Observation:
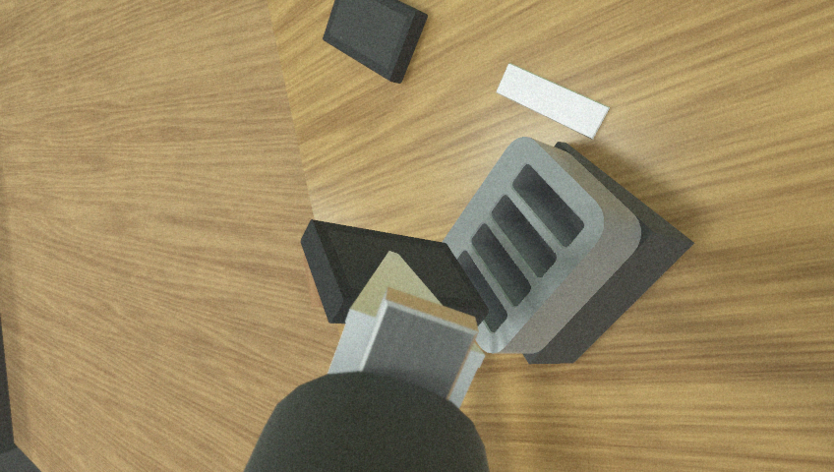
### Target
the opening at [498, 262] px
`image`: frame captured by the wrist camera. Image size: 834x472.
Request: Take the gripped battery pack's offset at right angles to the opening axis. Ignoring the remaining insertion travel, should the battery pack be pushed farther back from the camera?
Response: No.
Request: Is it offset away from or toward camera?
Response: Away
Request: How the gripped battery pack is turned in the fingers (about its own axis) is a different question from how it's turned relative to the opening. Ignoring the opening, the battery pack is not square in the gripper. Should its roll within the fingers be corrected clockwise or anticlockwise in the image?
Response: Anticlockwise
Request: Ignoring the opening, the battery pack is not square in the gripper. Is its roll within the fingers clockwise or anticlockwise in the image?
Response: Clockwise
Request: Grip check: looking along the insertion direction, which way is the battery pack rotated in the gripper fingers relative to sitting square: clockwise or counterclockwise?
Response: Clockwise
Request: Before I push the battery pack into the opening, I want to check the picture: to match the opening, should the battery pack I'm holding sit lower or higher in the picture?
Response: higher
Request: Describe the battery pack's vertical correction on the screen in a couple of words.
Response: Move it up
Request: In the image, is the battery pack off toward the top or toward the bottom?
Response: Bottom
